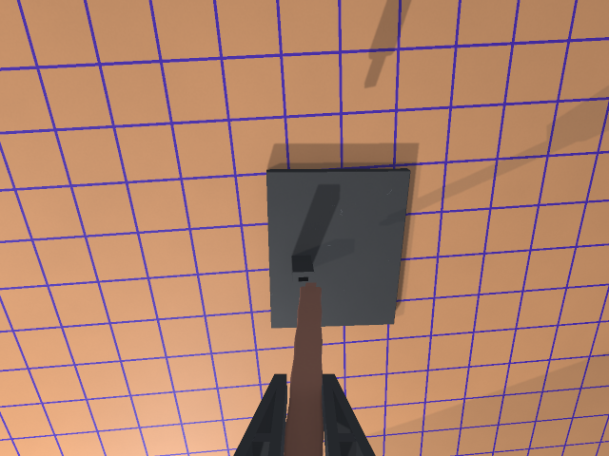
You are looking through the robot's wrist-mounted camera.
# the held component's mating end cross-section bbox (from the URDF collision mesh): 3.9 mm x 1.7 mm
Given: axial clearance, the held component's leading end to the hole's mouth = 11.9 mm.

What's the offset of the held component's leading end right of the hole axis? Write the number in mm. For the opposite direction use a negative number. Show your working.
Leading end at (310, 284), hole at (303, 279)
Gap along the axis ≈ 11.9 mm
Pushed straight in, it lands at (308, 269)
Its miss has a component of 6.5 px right
Scale that way ≈ 2.46 px/mm
Offset = 6.5 / 2.46 = 2.6 mm
Answer: 2.6
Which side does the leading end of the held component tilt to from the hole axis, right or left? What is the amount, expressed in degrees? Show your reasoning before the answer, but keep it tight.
Leading end at (310, 284)
50 mm back along its center line: (306, 378)
If it were straight, that would be at (326, 383)
The difference has a component of 19.0 px left
At about 4.02 px/mm, that's 19.0 / 4.02 = 4.7 mm
Its rear end leans asin(4.7 / 50) = 5° that way, so its leading end points right
Answer: right, 5°
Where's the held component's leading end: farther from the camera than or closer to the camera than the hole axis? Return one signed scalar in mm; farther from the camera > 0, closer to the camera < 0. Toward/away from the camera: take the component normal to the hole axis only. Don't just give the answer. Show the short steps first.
Leading end at (310, 284), hole at (303, 279)
Gap along the axis ≈ 11.9 mm
Pushed straight in, it lands at (308, 269)
Its miss has a component of 8.5 px closer to the camera
Scale that way ≈ 2.18 px/mm
Offset = 8.5 / 2.18 = 3.9 mm
Answer: -3.9
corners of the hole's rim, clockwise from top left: (298, 277), (308, 277), (308, 281), (298, 281)
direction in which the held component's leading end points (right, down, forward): [0.04, -0.32, 0.95]
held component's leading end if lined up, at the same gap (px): (305, 294)
